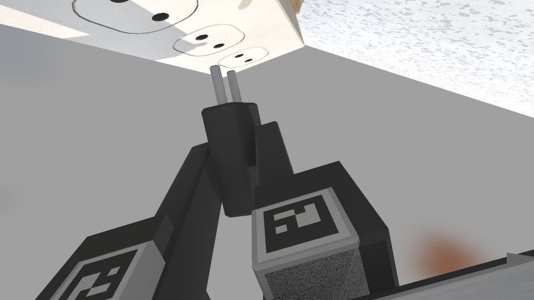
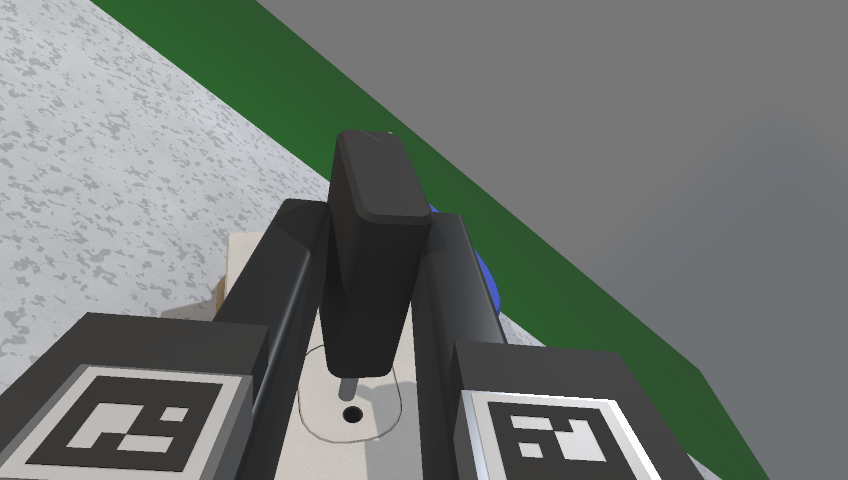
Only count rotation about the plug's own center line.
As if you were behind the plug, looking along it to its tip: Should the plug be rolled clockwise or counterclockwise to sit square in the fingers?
Clockwise
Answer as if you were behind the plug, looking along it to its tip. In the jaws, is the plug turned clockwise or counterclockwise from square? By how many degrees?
Counterclockwise, 13.0 deg
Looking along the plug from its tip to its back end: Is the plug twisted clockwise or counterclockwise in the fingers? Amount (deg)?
Clockwise, 13.0 deg
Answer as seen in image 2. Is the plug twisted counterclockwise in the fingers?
Yes
